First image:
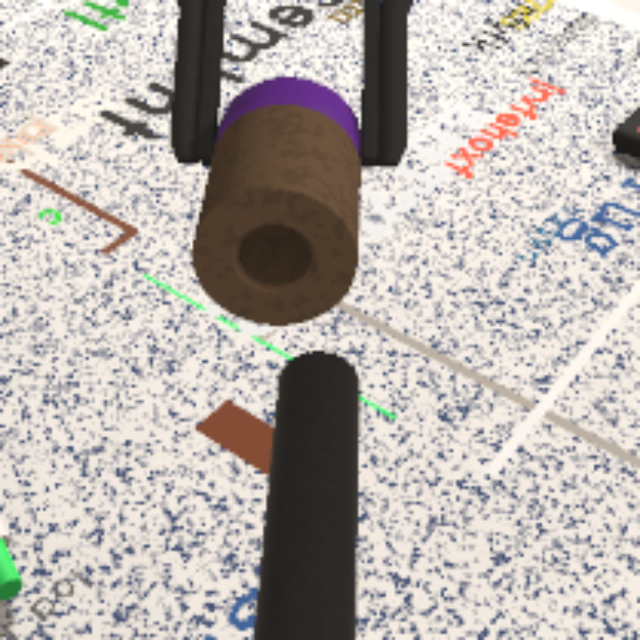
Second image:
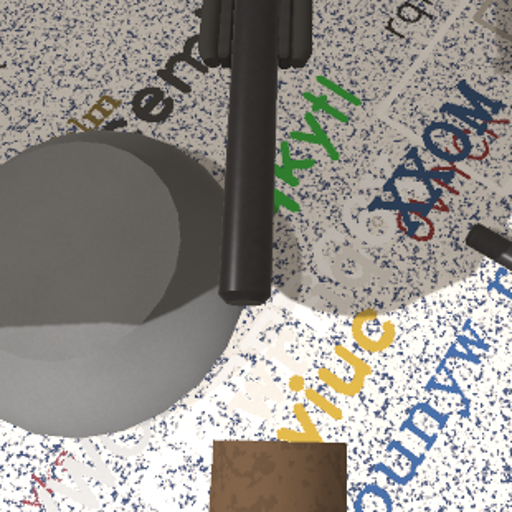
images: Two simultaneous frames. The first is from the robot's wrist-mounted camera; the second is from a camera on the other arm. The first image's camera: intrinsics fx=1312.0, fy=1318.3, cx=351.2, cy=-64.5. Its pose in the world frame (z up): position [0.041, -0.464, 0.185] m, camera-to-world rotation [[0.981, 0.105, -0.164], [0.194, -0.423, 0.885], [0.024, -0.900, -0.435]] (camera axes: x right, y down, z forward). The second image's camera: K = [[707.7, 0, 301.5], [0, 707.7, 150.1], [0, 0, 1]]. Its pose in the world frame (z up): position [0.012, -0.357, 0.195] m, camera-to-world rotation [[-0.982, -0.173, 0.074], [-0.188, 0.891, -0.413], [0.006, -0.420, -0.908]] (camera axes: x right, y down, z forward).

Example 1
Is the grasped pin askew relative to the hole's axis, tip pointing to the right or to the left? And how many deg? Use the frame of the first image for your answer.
0.5° left
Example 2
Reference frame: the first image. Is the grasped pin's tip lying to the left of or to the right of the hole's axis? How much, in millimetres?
5.3 mm right
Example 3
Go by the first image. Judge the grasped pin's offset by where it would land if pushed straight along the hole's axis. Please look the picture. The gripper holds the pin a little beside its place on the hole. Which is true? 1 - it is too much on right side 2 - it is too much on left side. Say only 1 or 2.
1
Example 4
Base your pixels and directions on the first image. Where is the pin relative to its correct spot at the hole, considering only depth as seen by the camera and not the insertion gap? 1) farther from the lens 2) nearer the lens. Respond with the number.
2
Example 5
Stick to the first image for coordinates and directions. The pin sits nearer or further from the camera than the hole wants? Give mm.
Nearer, 1.1 mm.
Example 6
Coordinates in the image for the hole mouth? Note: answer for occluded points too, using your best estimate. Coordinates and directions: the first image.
(274, 259)
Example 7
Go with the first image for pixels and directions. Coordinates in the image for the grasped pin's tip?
(319, 375)
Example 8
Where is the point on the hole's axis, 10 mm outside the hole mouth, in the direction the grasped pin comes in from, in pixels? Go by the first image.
(266, 325)
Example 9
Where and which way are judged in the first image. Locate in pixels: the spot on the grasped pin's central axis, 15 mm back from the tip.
(312, 508)
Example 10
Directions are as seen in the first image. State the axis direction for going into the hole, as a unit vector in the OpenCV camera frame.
[0.03, -0.40, 0.92]
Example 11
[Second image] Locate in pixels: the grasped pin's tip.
(244, 303)
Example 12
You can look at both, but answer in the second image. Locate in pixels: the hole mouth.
(280, 441)
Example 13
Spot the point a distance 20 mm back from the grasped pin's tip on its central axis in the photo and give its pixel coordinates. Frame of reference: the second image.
(250, 165)
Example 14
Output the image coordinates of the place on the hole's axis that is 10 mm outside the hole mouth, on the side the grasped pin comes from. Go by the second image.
(282, 359)
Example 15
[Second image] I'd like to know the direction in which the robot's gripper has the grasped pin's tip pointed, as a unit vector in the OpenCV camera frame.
[-0.01, 0.93, -0.37]
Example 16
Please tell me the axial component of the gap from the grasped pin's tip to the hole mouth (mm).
17.2
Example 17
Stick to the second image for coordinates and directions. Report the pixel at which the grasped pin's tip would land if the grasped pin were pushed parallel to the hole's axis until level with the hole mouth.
(237, 440)
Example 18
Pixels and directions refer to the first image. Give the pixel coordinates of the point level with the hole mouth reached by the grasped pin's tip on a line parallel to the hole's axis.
(327, 255)
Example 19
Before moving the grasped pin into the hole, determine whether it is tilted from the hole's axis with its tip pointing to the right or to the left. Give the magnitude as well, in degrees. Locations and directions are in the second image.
0.6° right
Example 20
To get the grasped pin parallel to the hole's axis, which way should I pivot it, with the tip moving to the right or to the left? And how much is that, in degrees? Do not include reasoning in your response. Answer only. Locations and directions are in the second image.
0.6° left
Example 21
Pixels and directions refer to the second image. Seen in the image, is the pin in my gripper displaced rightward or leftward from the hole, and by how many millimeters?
Leftward, 5.4 mm
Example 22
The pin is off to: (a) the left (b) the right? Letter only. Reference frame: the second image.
a
